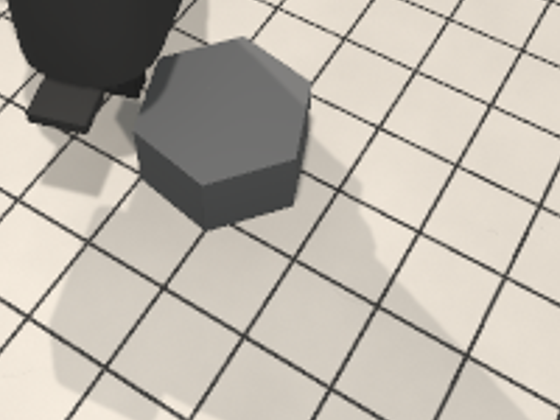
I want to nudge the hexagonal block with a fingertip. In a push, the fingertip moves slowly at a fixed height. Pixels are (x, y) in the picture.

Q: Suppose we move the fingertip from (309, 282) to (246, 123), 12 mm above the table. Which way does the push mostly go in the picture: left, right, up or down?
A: up

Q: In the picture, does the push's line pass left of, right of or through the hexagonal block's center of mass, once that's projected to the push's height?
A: Right of it

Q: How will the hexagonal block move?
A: It slides, and turns counterclockwise by about 30° (seen from above).
